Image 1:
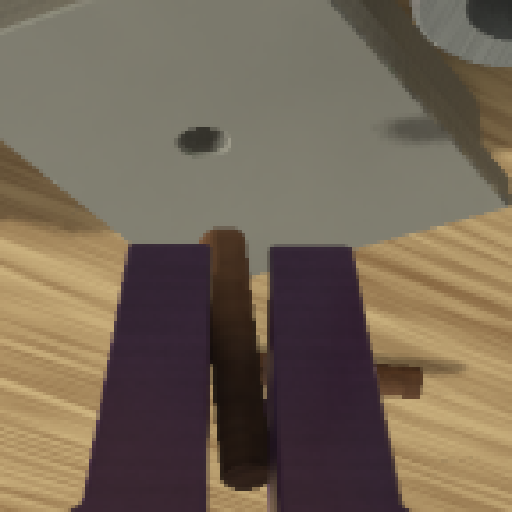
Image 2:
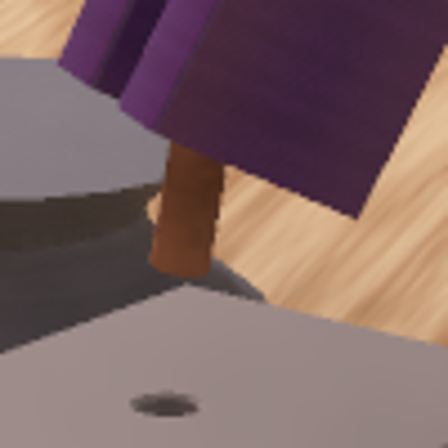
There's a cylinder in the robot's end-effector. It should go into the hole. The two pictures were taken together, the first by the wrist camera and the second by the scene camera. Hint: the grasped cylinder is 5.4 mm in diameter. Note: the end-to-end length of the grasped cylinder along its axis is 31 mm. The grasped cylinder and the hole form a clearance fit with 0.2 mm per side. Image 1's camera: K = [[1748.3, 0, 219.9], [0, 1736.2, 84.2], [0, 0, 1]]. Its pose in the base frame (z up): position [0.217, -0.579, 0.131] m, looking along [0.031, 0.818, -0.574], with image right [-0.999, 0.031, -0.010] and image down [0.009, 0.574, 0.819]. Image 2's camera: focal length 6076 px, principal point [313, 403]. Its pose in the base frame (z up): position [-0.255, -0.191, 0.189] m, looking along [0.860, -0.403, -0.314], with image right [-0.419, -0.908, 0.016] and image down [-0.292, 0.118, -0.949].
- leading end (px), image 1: [222, 241]
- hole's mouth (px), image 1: [203, 142]
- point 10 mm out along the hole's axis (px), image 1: [202, 213]
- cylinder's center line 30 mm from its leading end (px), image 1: [245, 466]
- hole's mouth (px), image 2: [167, 404]
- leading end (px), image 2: [179, 266]
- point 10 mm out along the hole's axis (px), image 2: [168, 299]
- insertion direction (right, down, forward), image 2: [-0.02, 0.95, 0.31]
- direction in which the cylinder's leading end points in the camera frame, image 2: [-0.17, 0.92, 0.34]
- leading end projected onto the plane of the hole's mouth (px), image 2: [178, 412]
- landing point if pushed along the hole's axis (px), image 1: [223, 142]

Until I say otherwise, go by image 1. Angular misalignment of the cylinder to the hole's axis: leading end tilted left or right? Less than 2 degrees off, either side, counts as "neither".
left

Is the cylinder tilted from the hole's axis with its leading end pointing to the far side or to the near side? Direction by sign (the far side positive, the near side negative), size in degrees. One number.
+7

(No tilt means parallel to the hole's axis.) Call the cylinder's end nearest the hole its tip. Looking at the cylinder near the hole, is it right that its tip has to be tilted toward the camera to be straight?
Yes

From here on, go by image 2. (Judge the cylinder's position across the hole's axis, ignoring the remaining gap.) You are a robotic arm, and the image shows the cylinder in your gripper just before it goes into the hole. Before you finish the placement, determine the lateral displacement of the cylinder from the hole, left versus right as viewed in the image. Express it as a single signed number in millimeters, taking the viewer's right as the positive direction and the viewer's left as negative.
+1 mm

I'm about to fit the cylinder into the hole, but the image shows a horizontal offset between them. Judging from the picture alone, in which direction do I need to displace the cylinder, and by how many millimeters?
Left, 1 mm.
